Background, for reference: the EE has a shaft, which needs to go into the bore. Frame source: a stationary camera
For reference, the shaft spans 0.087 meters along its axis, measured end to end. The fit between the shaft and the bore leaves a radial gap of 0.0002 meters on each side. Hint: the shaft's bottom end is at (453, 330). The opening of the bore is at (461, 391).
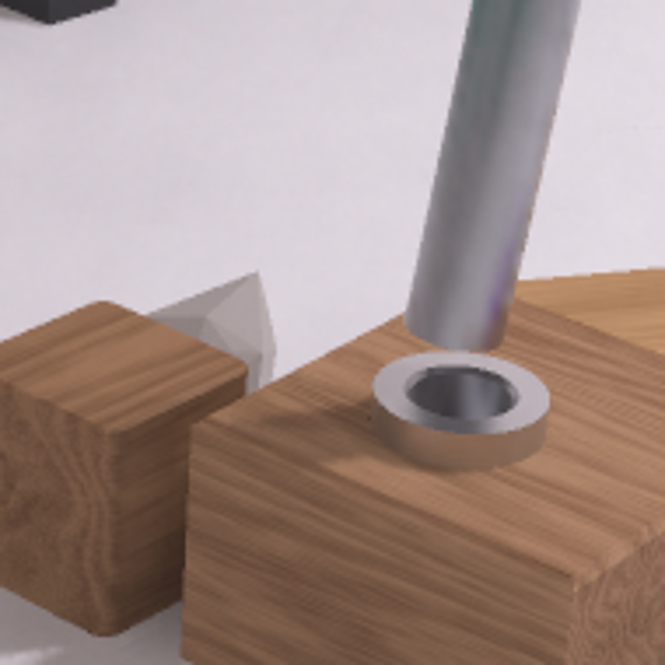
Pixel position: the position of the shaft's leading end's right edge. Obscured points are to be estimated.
(503, 340)

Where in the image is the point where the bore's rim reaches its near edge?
(459, 415)

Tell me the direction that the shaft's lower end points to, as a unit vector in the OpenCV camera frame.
[-0.18, 0.86, 0.48]

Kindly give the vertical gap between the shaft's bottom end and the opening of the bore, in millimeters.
8.7

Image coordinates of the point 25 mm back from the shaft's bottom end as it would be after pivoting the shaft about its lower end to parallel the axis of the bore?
(469, 177)

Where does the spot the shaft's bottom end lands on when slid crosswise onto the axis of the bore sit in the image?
(466, 340)

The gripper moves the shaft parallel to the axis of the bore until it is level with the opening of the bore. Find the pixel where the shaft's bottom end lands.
(448, 381)

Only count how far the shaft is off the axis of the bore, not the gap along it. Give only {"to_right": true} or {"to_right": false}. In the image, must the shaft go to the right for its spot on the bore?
{"to_right": true}

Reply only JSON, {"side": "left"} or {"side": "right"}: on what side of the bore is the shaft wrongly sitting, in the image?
{"side": "left"}

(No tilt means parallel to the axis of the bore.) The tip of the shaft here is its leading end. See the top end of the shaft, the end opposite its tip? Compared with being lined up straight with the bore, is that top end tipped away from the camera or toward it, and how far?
Away from the camera, 4 degrees.

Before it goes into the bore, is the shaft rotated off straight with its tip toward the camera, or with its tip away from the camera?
It's rotated with its tip toward the camera.

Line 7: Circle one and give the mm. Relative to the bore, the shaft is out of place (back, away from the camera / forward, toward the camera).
Back, away from the camera, 2.9 mm

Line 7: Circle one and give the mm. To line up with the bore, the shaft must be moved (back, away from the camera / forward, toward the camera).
Forward, toward the camera, 2.9 mm

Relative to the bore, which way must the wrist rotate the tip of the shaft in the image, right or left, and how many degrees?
Right, 6 degrees
